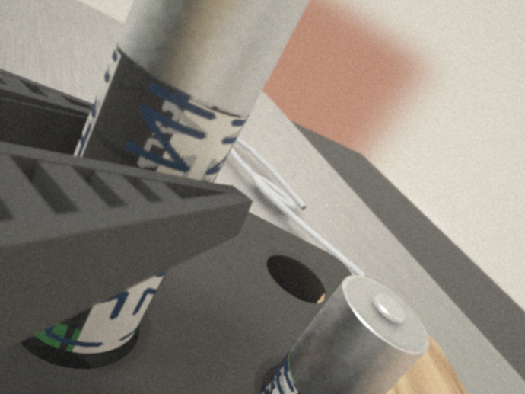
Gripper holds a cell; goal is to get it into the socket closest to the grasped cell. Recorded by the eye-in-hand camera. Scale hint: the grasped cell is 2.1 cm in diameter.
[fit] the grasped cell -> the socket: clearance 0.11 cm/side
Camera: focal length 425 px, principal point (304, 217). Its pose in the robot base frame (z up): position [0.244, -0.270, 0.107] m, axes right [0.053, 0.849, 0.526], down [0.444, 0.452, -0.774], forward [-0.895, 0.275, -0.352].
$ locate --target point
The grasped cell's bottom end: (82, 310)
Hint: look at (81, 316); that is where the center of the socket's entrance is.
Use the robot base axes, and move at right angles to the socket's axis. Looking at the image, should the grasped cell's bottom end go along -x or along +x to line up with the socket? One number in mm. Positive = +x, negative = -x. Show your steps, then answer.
Move right ≈ 0.4 mm, along [-0.08, 1.00, 0.00]
Move to the far side ≈ 0.8 mm, along [-1.00, -0.08, 0.00]
x: 0.4 × -0.08 + 0.8 × -1.0 = -0.8 mm
Answer: -0.8

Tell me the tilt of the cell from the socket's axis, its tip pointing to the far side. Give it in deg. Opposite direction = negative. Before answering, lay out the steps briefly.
If it were straight, the cell would be seen about 46° from end-on
It's seen about 48° from end-on
Its rear end leans 48 - 46 = 2° to the far side, so its tip points to the near side
Answer: -2

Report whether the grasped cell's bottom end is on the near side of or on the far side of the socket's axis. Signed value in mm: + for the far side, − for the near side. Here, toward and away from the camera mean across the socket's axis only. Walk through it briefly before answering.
Tip at (82, 310), socket at (81, 316)
Gap along the axis ≈ 2.2 mm
Pushed straight in, it lands at (78, 318)
Its miss has a component of 3.4 px to the near side
Scale that way ≈ 3.96 px/mm
Offset = 3.4 / 3.96 = 0.9 mm
Answer: -0.9

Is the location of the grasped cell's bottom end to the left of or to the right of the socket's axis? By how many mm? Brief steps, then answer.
Tip at (82, 310), socket at (81, 316)
Gap along the axis ≈ 2.2 mm
Pushed straight in, it lands at (78, 318)
Its miss has a component of 2.0 px left
Scale that way ≈ 5.6 px/mm
Offset = 2.0 / 5.6 = 0.4 mm
Answer: left, 0.4 mm

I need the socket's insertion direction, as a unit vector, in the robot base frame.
[0.00, 0.00, -1.00]

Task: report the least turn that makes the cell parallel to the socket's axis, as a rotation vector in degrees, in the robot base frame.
[-1, 1, 0]

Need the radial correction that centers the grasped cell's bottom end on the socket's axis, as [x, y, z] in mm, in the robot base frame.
[-0.9, 0.3, 0.0]

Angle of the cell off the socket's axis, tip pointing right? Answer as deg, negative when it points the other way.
1

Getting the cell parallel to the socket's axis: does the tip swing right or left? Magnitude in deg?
left, 1°
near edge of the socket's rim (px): (59, 362)
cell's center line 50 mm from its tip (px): (192, 69)
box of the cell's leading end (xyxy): [17, 273, 137, 354]
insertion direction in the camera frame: [-0.53, 0.77, 0.35]
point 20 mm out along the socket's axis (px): (120, 237)
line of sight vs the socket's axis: 46°
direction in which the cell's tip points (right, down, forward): [-0.51, 0.79, 0.34]
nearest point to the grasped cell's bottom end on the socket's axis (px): (85, 308)
